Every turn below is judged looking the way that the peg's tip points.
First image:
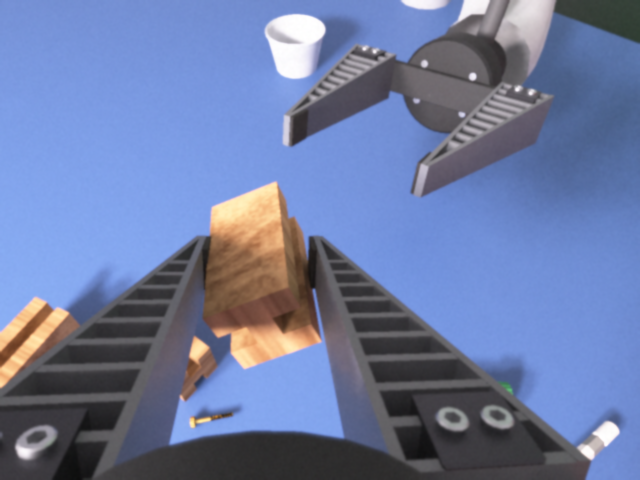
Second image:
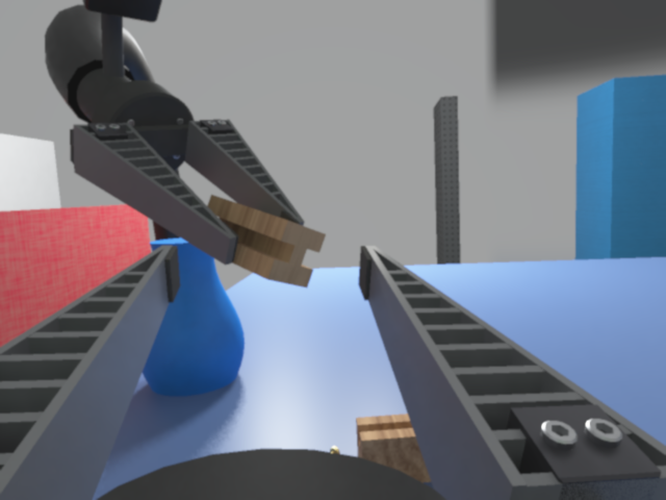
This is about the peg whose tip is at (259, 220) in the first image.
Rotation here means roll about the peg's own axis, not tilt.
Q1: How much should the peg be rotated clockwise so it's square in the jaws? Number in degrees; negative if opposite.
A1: +25

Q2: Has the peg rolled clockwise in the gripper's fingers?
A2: no
